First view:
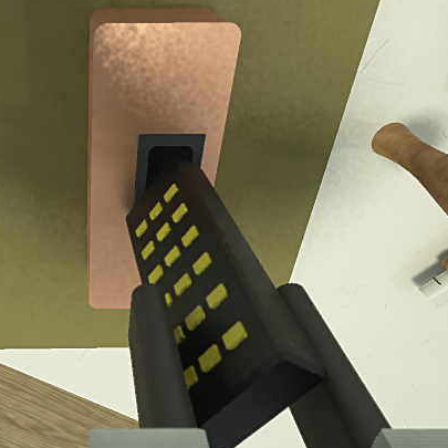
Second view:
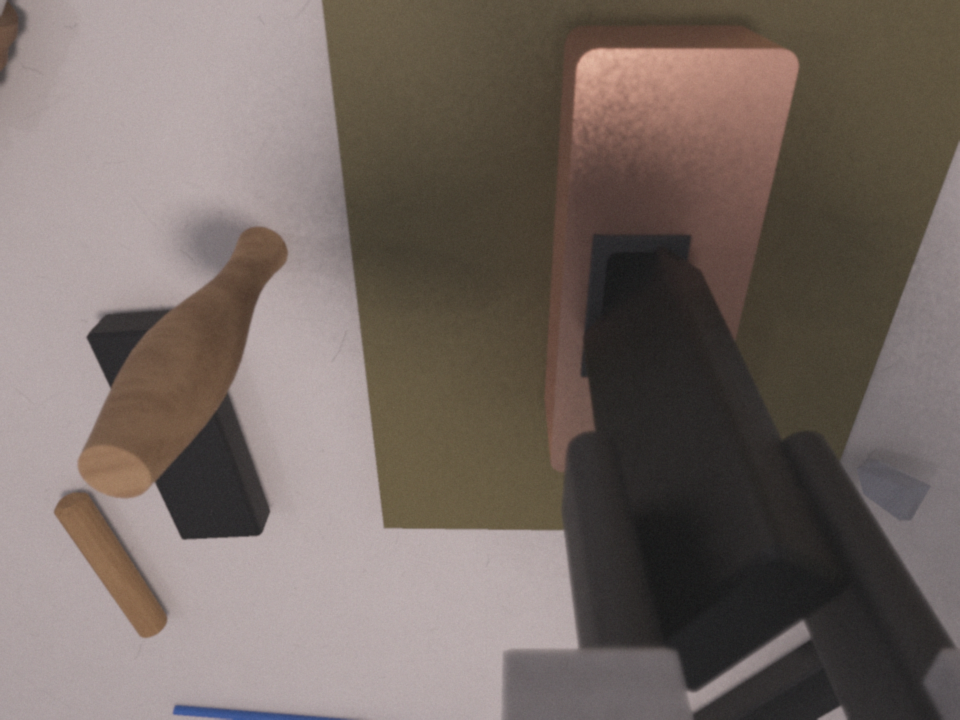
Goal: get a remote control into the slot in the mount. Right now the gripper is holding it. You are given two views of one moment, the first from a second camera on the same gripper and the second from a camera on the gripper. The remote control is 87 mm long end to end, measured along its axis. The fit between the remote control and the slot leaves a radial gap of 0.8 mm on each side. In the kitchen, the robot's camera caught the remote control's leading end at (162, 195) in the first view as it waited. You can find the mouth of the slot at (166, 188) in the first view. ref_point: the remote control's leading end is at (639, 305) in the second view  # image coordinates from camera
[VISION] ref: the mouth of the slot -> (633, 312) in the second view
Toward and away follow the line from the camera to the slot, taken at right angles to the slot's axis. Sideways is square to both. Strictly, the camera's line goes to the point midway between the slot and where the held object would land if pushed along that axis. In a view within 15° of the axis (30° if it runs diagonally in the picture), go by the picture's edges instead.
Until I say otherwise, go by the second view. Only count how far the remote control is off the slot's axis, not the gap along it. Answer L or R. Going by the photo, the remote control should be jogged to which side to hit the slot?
L
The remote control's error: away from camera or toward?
Toward the camera.
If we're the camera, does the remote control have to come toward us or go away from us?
away from us
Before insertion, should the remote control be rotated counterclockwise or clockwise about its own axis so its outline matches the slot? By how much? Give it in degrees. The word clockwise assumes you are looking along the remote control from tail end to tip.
32.0° counterclockwise
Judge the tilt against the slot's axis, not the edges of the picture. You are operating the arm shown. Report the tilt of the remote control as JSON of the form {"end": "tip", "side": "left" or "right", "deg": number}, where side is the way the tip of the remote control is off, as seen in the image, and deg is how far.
{"end": "tip", "side": "right", "deg": 1.6}
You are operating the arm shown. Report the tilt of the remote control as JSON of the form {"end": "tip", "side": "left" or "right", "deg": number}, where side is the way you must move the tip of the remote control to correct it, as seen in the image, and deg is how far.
{"end": "tip", "side": "left", "deg": 1.6}
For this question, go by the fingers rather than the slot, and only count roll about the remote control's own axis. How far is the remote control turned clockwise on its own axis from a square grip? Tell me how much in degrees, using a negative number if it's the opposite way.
+32.0
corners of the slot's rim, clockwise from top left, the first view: (149, 146), (194, 145), (182, 226), (141, 226)
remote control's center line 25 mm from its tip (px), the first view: (179, 234)
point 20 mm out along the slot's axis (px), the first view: (177, 218)
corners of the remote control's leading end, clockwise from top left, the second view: (659, 248), (698, 272), (622, 357), (585, 336)
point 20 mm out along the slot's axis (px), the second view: (648, 359)
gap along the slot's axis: 0.8 mm
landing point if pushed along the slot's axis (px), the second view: (639, 304)
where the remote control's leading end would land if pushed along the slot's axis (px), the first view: (162, 194)
